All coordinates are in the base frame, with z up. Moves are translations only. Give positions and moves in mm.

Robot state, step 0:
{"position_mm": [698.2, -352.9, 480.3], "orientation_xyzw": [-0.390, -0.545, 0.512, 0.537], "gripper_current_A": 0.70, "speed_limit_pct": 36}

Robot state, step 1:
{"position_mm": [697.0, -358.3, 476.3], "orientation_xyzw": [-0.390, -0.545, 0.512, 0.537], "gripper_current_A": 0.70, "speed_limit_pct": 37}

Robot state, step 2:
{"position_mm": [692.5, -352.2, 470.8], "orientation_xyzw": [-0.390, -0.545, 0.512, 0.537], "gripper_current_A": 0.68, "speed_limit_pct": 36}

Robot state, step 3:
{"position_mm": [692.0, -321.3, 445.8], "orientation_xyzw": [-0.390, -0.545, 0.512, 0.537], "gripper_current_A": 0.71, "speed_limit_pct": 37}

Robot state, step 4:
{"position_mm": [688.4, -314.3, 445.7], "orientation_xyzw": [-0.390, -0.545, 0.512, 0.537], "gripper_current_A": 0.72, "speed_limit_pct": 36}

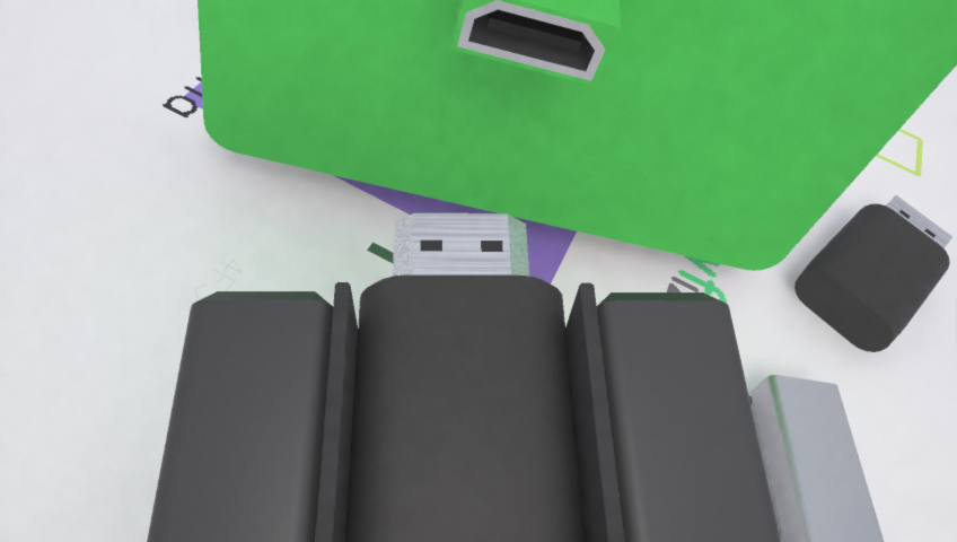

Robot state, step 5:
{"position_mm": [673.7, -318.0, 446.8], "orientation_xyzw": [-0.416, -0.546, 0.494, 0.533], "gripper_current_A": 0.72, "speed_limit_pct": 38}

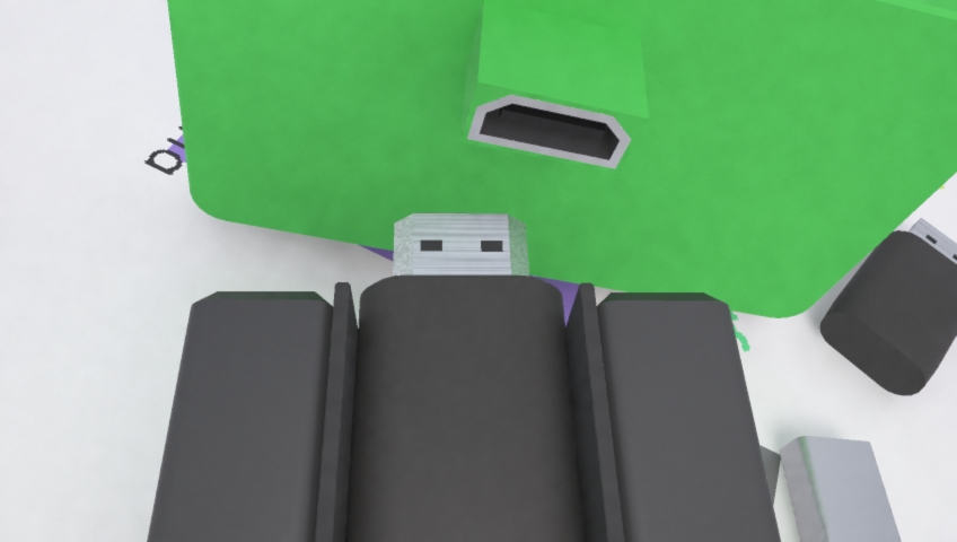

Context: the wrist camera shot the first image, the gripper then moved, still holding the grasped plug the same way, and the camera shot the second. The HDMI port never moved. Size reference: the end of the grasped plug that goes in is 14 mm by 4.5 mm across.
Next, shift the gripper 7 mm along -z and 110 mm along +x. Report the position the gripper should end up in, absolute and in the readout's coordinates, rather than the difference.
[783.7, -318.0, 439.8]
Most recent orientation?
[-0.416, -0.546, 0.494, 0.533]
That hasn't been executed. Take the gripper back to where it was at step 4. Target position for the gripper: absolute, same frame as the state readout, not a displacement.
[688.4, -314.3, 445.7]
